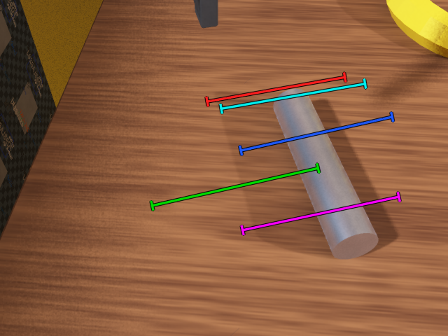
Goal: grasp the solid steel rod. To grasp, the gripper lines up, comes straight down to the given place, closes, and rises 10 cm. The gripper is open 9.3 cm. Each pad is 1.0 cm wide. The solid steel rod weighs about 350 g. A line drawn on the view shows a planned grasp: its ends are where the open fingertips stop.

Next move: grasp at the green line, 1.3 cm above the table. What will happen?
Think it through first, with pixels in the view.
Open fingertips: (152, 205) and (318, 168)
Way in: a finger hits the solid steel rod at (327, 163).
Answer: A finger hits the solid steel rod on the way in.
